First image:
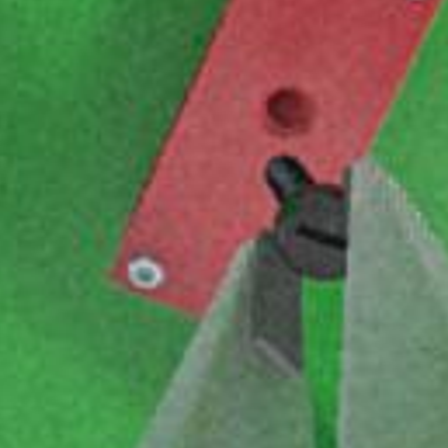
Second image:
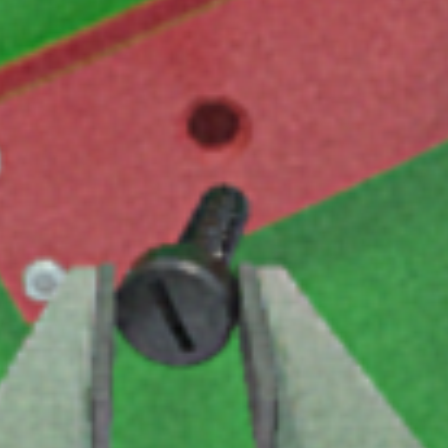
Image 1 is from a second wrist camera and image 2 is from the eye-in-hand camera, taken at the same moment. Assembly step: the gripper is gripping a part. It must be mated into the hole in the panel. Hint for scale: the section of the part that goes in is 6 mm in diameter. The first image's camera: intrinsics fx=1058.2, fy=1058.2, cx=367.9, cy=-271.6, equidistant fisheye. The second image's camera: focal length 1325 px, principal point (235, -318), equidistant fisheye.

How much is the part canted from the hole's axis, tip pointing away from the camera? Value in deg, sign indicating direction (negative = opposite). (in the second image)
3
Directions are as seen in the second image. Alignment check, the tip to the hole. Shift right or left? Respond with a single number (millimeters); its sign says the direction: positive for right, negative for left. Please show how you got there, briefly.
Tip at (225, 206), hole at (214, 131)
Gap along the axis ≈ 25.0 mm
Pushed straight in, it lands at (213, 132)
Its miss has a component of 0.4 px left
Scale that way ≈ 7.8 px/mm
Offset = 0.4 / 7.8 = 0.1 mm
Final answer: 0.1
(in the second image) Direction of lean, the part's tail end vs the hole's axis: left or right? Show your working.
Tip at (225, 206)
20 mm back along its center line: (189, 280)
If it were straight, that would be at (237, 285)
The difference has a component of 46.5 px left
At about 10.41 px/mm, that's 46.5 / 10.41 = 4.5 mm
Its tail end leans asin(4.5 / 20) = 13° that way, so its tip points right
Final answer: Left
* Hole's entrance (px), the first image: (286, 111)
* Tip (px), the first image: (284, 172)
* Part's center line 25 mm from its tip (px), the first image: (322, 229)
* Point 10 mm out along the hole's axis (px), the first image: (286, 134)
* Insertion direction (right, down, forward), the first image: [-0.07, 0.00, 1.00]
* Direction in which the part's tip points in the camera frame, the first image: [-0.25, 0.13, 0.96]
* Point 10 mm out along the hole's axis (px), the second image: (218, 158)
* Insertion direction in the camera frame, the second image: [-0.07, 0.00, 1.00]
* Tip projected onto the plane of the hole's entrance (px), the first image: (285, 110)
